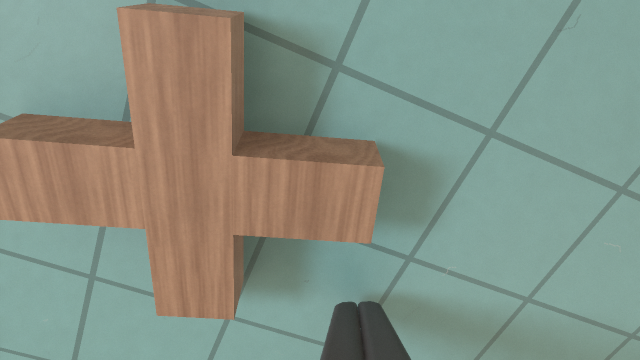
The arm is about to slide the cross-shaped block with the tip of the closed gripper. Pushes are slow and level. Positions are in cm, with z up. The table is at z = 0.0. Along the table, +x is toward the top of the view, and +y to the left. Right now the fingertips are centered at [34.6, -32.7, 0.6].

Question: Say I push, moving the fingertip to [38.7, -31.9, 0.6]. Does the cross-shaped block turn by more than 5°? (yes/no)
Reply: yes

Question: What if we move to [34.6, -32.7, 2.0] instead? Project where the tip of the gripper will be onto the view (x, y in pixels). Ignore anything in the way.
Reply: [362, 353]
